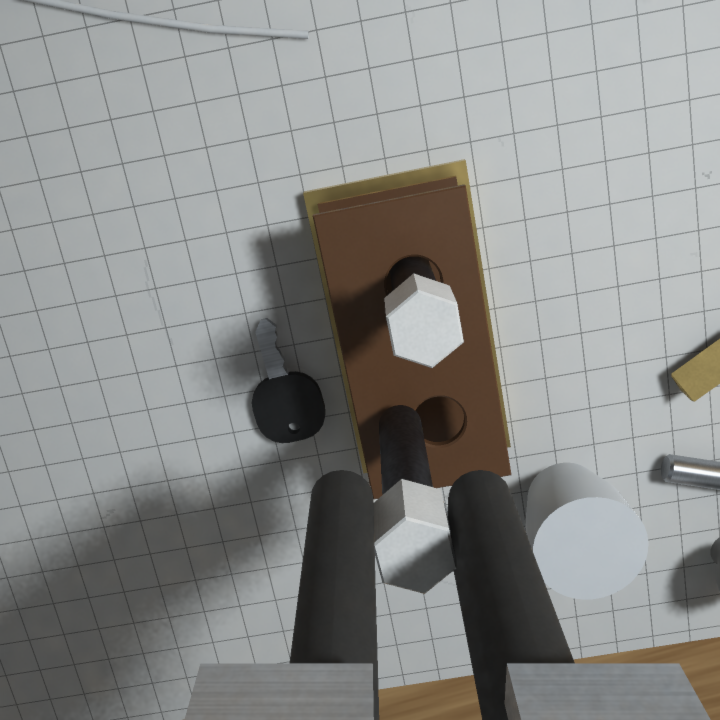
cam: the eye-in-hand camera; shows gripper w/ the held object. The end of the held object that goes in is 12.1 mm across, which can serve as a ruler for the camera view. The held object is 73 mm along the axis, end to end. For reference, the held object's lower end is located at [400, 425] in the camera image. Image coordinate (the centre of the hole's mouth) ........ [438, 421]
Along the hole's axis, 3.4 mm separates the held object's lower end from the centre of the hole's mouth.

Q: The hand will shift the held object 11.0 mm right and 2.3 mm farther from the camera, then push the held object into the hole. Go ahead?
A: Yes. It's already straight, so go ahead.
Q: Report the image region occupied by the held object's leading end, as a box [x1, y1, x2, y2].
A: [378, 405, 421, 444]
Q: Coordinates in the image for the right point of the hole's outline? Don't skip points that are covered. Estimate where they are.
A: [464, 417]
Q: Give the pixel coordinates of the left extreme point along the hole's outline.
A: [413, 426]
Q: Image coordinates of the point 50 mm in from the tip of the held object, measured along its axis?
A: [409, 505]
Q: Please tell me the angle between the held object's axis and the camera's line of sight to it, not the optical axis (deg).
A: 21 degrees
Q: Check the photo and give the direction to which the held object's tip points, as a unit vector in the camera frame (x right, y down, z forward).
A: [0.00, -0.30, 0.95]
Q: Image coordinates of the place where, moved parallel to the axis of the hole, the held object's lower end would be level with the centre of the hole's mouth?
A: [399, 420]
